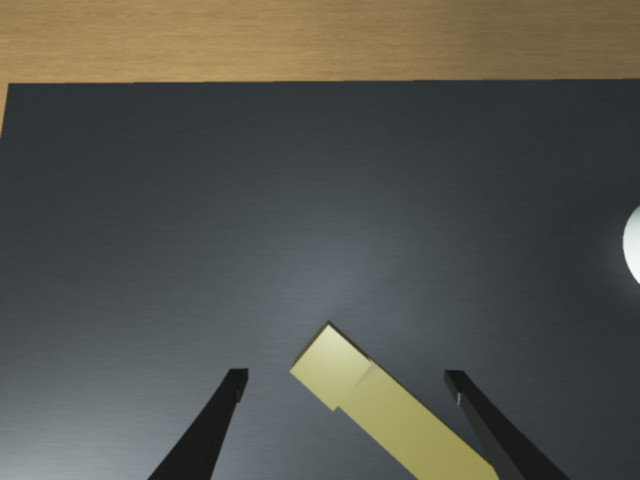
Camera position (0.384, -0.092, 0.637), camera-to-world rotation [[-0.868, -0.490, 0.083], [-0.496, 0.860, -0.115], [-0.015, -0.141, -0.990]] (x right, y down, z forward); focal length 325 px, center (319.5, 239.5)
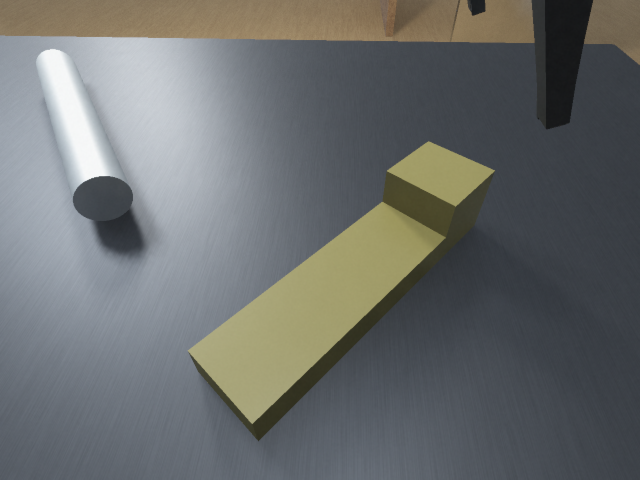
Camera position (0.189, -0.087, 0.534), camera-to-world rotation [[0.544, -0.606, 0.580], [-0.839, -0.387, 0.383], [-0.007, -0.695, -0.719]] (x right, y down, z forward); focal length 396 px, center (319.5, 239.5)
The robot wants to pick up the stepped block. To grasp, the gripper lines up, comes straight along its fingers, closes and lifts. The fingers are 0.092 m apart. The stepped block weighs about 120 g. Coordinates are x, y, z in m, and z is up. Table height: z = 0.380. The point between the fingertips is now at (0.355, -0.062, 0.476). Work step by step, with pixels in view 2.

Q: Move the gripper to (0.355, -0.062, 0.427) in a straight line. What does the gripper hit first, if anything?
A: Path of the gripper's tip: (505, 53) to (471, 162)
Height above the table: 0.096 m to 0.047 m
Nothing is in the way.
Answer: Nothing
